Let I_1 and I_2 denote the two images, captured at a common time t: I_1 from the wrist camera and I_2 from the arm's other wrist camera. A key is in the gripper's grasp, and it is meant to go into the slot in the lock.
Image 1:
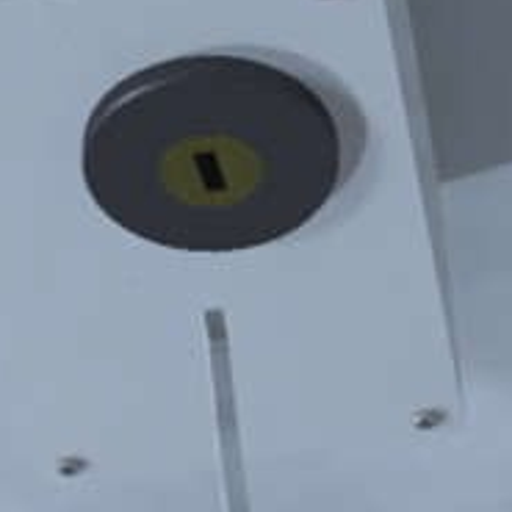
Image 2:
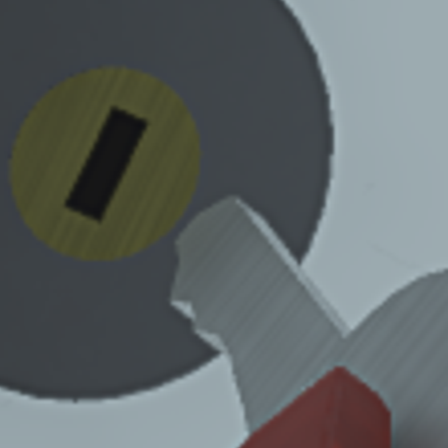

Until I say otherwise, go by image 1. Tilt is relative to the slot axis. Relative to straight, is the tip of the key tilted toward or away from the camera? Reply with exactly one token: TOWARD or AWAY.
AWAY
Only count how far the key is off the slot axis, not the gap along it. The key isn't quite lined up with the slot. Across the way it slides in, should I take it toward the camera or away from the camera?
toward
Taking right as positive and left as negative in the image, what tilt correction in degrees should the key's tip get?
5°
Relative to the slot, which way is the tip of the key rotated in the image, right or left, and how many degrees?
Left, 5 degrees
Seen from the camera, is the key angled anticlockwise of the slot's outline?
No
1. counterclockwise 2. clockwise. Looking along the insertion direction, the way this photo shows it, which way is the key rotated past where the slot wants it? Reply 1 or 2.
2
